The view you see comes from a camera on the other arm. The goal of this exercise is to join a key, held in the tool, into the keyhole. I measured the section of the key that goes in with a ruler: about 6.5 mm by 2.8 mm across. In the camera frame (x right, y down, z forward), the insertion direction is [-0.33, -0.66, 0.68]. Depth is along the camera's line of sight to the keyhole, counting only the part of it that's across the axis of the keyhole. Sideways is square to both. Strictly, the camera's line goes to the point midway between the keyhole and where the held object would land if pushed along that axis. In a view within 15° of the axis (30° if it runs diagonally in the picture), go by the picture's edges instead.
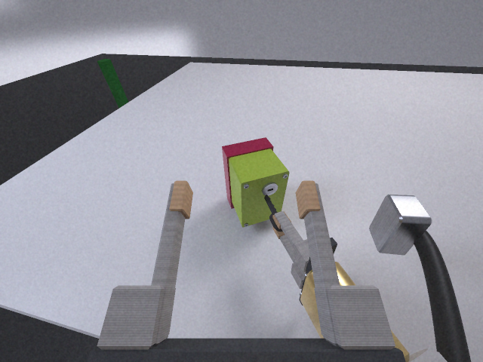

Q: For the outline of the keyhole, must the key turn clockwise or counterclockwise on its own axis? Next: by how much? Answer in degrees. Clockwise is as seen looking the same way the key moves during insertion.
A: Hard to tell from this view: somewhere between 32.0° clockwise and 36.0° counterclockwise. A closer look or another angle would help.
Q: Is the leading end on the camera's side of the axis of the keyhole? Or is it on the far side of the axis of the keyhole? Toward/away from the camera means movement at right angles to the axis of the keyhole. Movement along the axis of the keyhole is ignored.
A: Far side
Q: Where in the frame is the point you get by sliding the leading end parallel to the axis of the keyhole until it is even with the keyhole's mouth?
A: (265, 195)
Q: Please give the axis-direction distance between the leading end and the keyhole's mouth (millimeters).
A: 0
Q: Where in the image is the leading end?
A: (265, 195)
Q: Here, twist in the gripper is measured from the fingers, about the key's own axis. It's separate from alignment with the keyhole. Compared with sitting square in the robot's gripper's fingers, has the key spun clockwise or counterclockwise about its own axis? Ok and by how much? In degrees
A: Can't tell exactly from this view: somewhere between 75.0° clockwise and 8.0° clockwise. I'd look again from closer, or from another side.
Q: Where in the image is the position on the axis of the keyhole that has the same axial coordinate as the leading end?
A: (270, 190)
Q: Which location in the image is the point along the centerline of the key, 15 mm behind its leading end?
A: (271, 206)
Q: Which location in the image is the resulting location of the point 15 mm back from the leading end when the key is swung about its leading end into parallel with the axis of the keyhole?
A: (271, 205)
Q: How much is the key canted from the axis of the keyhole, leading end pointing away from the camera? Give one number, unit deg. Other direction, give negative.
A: -5.6
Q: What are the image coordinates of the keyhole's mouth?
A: (270, 189)
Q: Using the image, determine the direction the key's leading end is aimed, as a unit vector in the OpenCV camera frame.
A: [-0.33, -0.73, 0.60]
